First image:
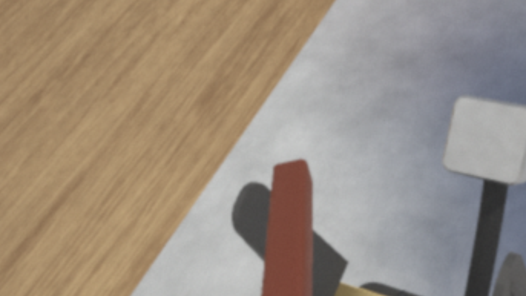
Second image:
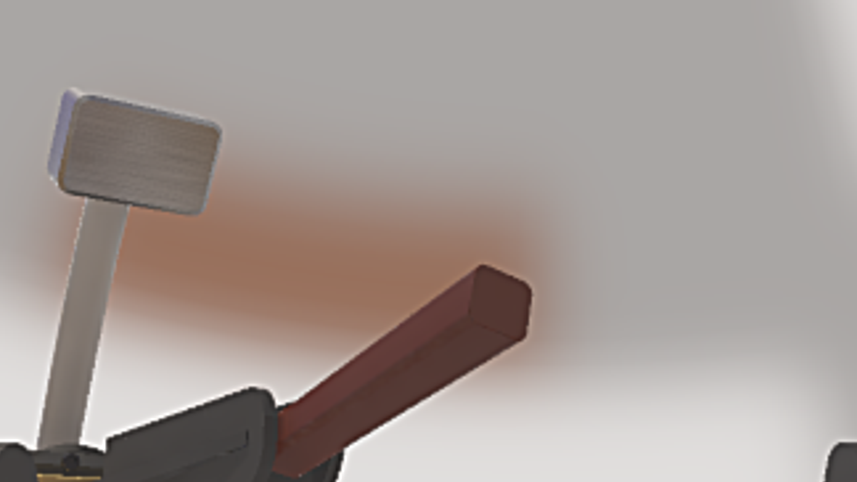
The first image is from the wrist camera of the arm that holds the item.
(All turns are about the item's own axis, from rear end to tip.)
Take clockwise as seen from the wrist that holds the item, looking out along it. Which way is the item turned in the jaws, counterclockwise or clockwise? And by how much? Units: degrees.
14.0° counterclockwise
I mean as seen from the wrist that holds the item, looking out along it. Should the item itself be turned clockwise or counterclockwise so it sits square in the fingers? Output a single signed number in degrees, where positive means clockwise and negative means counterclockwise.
14.0
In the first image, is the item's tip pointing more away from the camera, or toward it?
away
